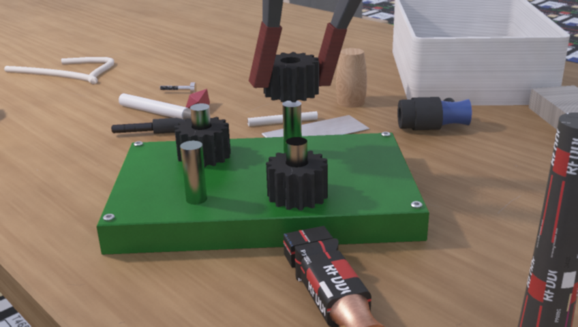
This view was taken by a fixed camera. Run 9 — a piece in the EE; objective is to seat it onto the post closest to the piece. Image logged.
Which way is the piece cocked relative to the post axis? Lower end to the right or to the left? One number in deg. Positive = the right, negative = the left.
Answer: 0
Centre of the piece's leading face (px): [291, 92]
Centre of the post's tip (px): [291, 103]
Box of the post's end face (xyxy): [282, 100, 301, 107]
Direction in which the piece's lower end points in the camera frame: [0.03, 0.90, 0.44]
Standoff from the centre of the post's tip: 7 mm
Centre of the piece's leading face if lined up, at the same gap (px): [291, 92]
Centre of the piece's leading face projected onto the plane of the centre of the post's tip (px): [291, 103]
